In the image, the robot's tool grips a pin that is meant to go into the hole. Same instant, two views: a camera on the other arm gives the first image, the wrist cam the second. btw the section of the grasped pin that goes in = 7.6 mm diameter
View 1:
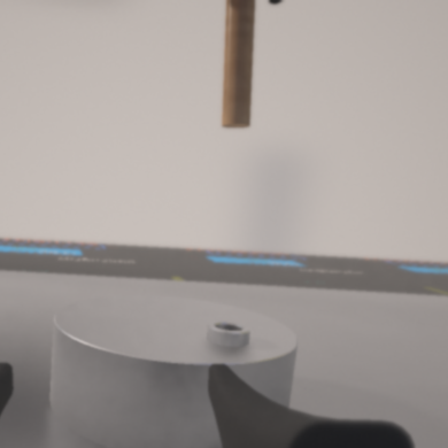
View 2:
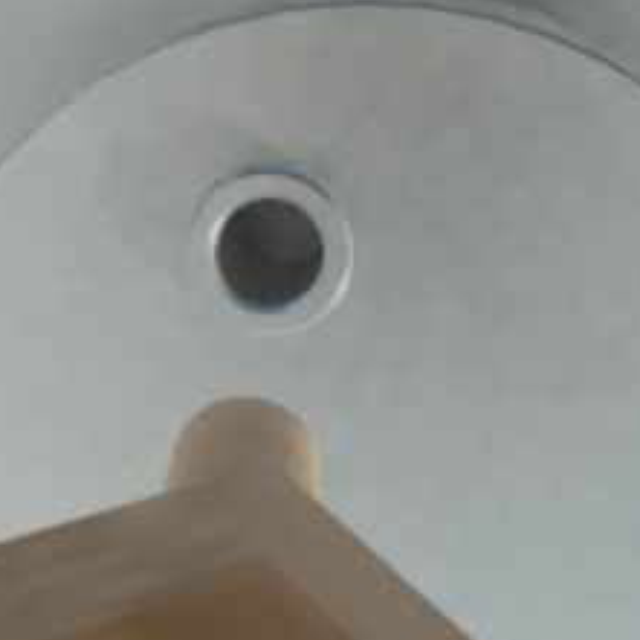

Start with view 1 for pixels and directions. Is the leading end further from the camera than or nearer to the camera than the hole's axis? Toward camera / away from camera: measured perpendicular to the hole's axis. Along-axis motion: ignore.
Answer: Further

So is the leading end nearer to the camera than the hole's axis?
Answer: No

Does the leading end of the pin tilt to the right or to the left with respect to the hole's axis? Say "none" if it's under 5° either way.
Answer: none

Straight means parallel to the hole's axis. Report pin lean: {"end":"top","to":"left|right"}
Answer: {"end":"top","to":"left"}

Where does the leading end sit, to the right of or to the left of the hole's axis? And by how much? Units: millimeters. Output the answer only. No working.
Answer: Left, 4.0 mm

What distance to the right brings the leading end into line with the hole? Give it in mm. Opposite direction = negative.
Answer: 4.0

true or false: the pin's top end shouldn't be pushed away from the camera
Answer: true

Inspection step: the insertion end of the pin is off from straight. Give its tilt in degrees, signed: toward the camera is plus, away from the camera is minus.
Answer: 2°
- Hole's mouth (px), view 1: (229,326)
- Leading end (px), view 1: (235,126)
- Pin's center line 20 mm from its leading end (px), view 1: (238,47)
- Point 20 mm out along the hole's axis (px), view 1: (236,256)
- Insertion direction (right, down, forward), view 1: [-0.08, 0.98, 0.17]
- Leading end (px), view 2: (245,469)
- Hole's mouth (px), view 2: (268,253)
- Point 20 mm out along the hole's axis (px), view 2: (245,299)
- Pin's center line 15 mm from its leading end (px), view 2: (231,565)
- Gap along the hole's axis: 54.5 mm
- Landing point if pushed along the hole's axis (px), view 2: (309,296)
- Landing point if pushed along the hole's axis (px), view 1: (214,323)

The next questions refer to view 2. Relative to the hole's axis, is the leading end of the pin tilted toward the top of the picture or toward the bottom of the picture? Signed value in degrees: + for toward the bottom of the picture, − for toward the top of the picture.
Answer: -4

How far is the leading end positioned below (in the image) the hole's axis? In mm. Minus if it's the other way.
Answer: 3.0

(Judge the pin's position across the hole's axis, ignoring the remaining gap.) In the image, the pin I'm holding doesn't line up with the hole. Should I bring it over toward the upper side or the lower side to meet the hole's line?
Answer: upper
